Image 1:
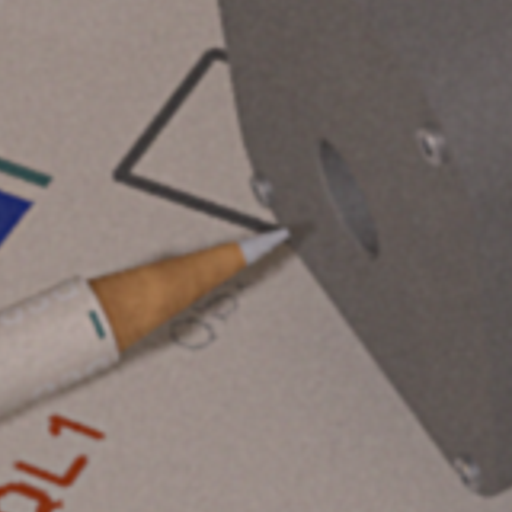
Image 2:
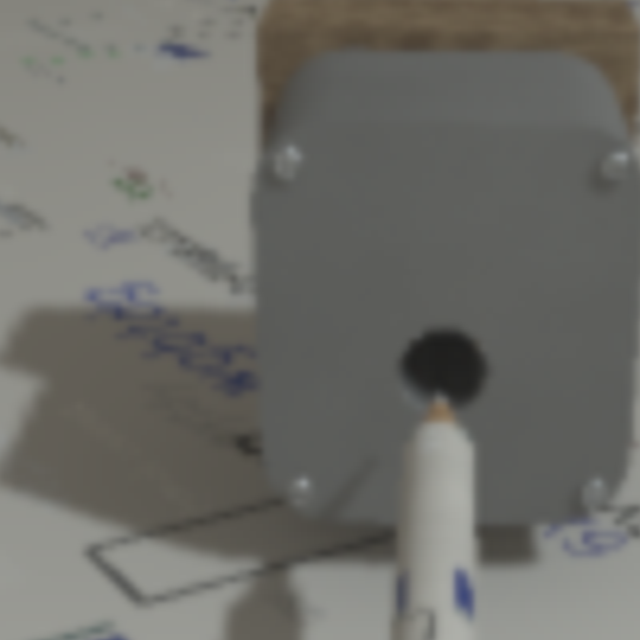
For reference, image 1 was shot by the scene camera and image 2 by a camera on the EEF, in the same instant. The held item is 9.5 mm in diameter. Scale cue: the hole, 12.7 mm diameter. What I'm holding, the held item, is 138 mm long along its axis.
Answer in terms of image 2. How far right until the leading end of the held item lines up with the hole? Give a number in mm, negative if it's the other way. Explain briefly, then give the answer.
Leading end at [440, 397], hole at [442, 372]
Gap along the axis ≈ 6.7 mm
Pushed straight in, it lands at [440, 380]
Its miss has a component of 2.7 px left
Scale that way ≈ 6.73 px/mm
Offset = 2.7 / 6.73 = 0.4 mm
=> 0.4
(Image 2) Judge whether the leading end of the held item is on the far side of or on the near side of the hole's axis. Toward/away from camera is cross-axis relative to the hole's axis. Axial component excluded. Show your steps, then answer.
Image 2: leading end at [440, 397], hole at [442, 372]
Image 1: leading end at [287, 232], hole at [346, 199]
Let g be the gap along the axis, d the offset away from image 2's camera, and s the offset to the right in image 2
s ≈ -0.4 mm
In image 2 it looks 3.6 mm out along the axis: 0.35 g + 0.94 d = 3.6
In image 1 it looks 6.8 mm out along the axis: 0.97 g + 0.19 d - 0.16 s = 6.8
Solving: g = 6.7 mm, d = 1.3 mm
=> far side
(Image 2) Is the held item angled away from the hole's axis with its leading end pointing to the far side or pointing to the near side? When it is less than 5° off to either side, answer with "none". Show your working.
If it were straight, the held item would be seen about 22° from end-on
It's seen about 21° from end-on
Its rear end leans 22 - 21 = 1° to the near side, so its leading end points to the far side
=> none
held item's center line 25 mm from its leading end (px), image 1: [60, 336]
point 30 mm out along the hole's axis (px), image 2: [443, 453]
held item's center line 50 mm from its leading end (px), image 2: [436, 549]
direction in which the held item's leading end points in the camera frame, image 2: [0.02, -0.53, 0.84]
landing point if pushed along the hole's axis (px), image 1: [345, 204]
